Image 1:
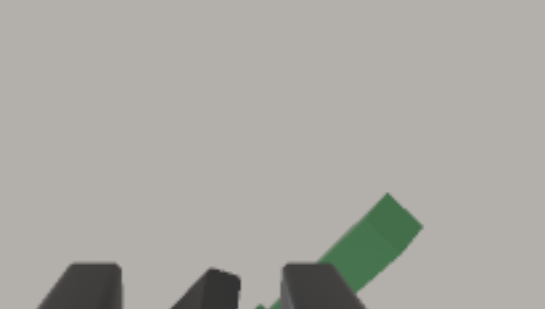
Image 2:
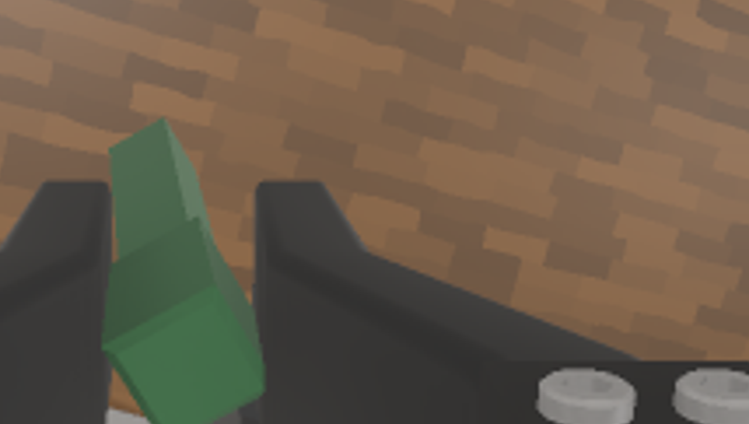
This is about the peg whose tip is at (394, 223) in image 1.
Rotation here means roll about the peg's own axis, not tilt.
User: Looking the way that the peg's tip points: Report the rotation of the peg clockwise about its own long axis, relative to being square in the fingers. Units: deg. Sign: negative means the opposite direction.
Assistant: -29

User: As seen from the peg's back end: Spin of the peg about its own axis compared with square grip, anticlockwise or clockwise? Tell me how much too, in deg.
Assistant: anticlockwise, 29 deg
